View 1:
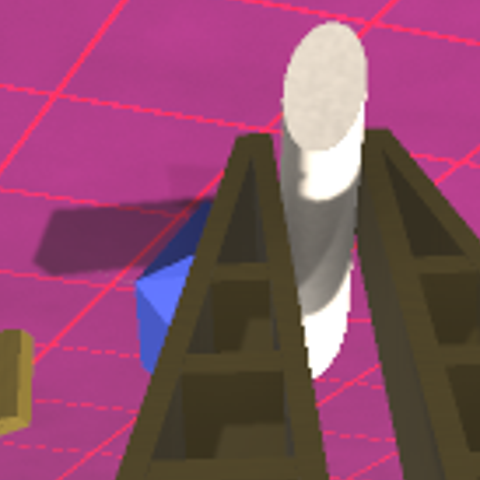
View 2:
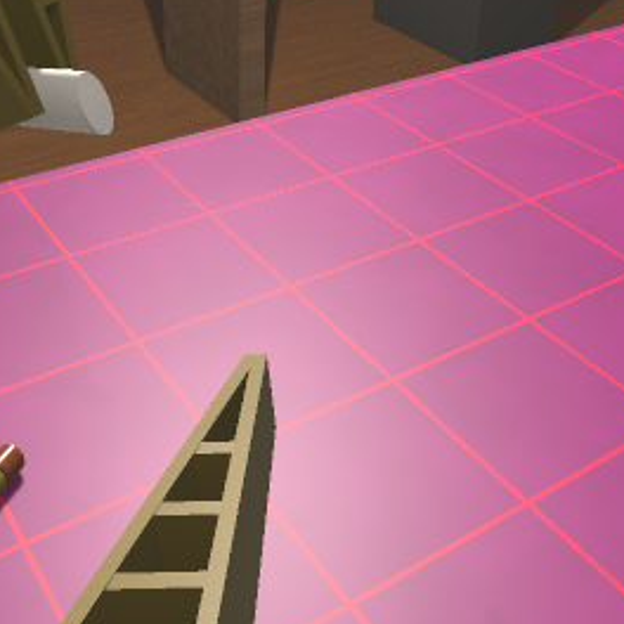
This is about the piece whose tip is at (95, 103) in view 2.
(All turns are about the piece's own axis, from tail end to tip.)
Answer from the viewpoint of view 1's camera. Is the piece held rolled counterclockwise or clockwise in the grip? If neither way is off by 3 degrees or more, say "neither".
clockwise

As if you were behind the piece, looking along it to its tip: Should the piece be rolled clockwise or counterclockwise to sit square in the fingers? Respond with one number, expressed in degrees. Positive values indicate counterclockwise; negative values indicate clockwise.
15
